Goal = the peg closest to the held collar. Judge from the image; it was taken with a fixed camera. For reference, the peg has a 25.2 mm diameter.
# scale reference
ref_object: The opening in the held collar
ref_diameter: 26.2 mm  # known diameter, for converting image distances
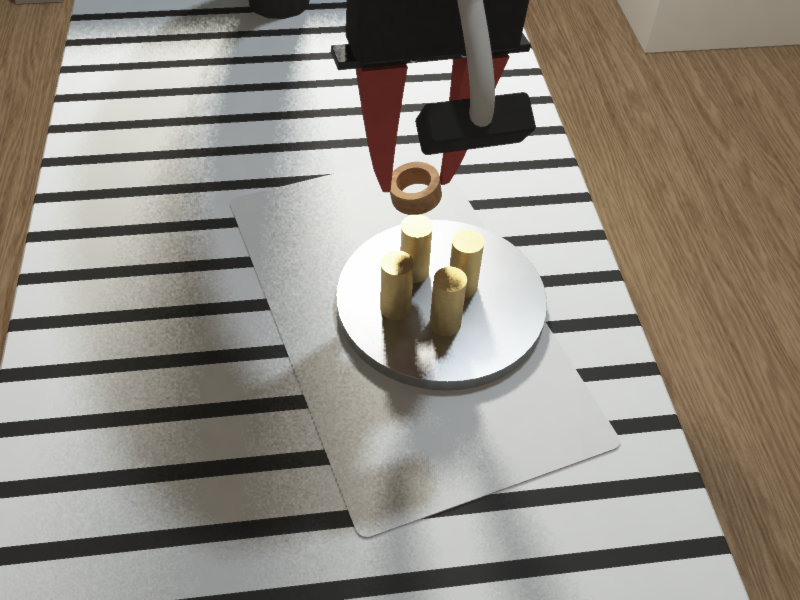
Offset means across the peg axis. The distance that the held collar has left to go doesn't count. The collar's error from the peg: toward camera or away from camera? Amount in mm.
Toward camera, 3.3 mm.
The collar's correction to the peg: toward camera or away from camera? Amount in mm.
Away from camera, 3.3 mm.
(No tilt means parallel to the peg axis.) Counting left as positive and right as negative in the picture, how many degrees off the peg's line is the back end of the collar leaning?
10°
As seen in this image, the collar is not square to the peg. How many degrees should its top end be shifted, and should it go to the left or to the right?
10 degrees, to the right
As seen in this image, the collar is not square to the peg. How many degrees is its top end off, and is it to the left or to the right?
10 degrees, to the left
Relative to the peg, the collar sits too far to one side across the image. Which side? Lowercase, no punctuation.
left
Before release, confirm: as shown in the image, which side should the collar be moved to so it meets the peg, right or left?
Right
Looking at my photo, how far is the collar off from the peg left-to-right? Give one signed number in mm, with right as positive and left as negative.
-1.6 mm
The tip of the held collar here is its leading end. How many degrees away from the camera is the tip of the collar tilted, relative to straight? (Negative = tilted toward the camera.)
4°
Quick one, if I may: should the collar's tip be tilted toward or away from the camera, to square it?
Toward
